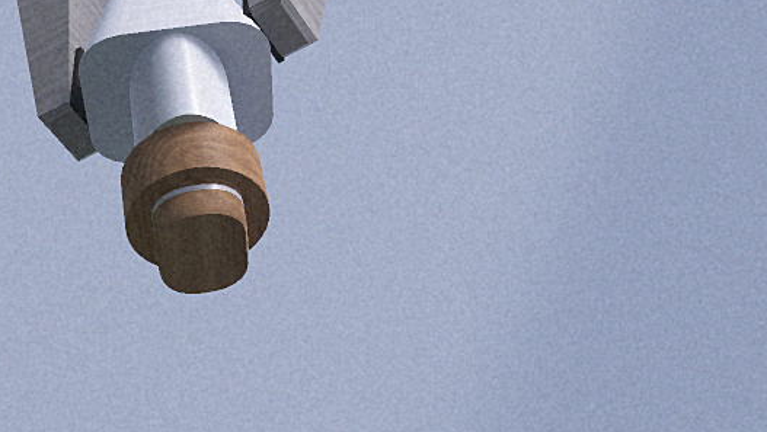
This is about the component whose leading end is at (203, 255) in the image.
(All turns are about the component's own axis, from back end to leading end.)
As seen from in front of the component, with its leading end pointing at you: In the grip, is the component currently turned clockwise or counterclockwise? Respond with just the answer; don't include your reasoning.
clockwise

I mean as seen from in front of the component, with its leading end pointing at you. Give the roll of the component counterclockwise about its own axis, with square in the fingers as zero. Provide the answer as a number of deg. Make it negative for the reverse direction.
-28

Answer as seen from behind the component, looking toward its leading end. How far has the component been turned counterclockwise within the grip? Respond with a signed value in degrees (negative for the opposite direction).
28

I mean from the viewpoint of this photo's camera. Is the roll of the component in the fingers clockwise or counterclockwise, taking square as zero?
clockwise
